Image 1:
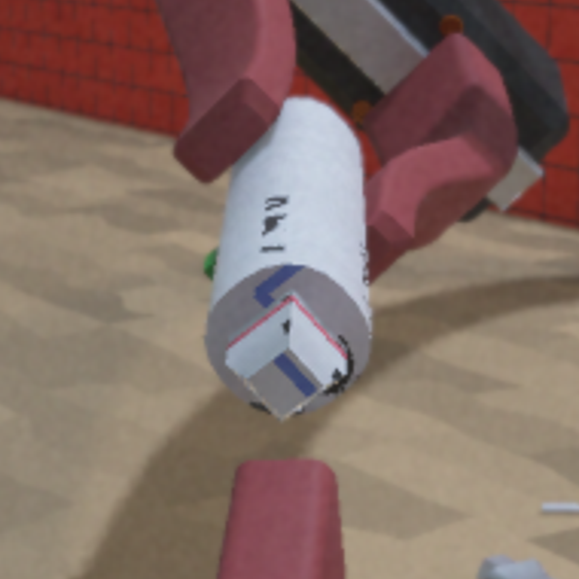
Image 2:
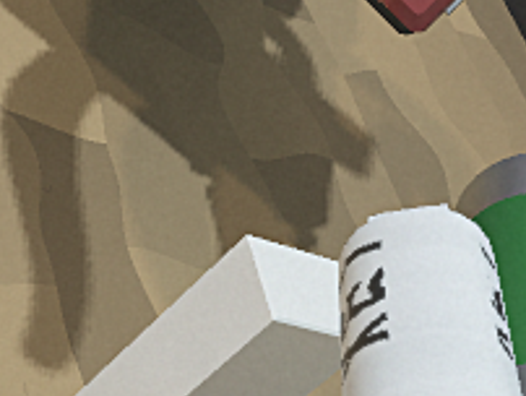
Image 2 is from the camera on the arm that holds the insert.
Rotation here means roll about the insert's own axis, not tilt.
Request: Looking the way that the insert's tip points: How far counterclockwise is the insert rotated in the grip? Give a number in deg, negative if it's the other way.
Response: 6
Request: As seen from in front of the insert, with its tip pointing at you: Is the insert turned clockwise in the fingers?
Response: Yes
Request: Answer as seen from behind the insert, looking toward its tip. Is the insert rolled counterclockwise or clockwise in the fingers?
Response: Counterclockwise
